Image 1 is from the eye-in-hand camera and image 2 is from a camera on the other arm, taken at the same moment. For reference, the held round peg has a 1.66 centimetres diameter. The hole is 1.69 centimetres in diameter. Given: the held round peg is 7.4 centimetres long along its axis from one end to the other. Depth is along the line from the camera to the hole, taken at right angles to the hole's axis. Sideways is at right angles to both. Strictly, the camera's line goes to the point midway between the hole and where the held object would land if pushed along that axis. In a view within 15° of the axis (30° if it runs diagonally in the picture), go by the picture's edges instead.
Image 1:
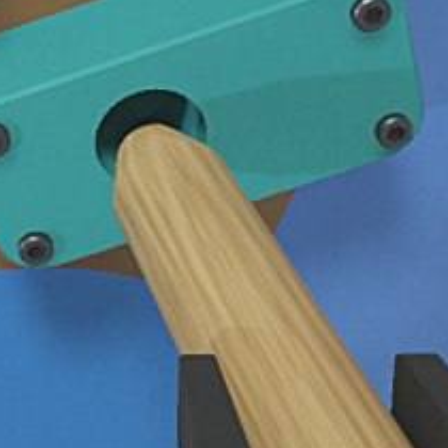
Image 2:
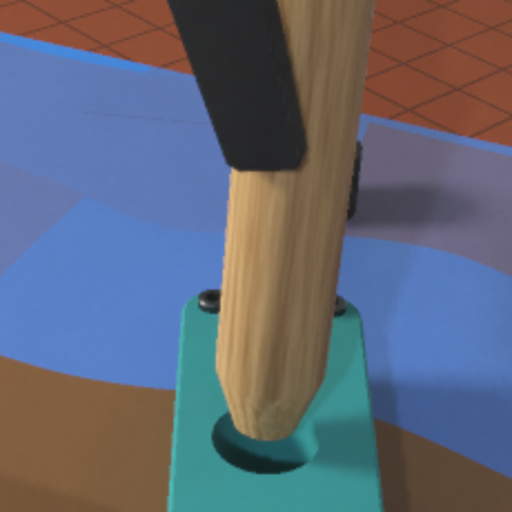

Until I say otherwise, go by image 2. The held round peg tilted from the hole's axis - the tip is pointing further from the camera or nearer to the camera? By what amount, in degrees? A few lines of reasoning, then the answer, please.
Tip at [265, 421]
50 mm back along its center line: [297, 118]
If it were straight, that would be at [284, 132]
The difference has a component of 16.9 px further from the camera
At about 3.58 px/mm, that's 16.9 / 3.58 = 4.7 mm
Its tail end leans asin(4.7 / 50) = 5° that way, so its tip points nearer to the camera
Answer: nearer, 5°

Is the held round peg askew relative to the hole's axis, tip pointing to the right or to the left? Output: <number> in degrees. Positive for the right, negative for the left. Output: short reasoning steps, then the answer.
Tip at [265, 421]
50 mm back along its center line: [297, 118]
If it were straight, that would be at [284, 132]
The difference has a component of 12.3 px to the right
At about 7.54 px/mm, that's 12.3 / 7.54 = 1.6 mm
Its tail end leans asin(1.6 / 50) = 2° that way, so its tip points to the left
Answer: -2
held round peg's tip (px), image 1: [150, 153]
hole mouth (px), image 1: [151, 139]
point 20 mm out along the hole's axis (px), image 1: [181, 218]
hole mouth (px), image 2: [265, 437]
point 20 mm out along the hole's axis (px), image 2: [272, 335]
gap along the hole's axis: 4.0 mm
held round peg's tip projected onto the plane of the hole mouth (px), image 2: [263, 441]
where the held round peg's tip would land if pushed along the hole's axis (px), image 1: [144, 139]
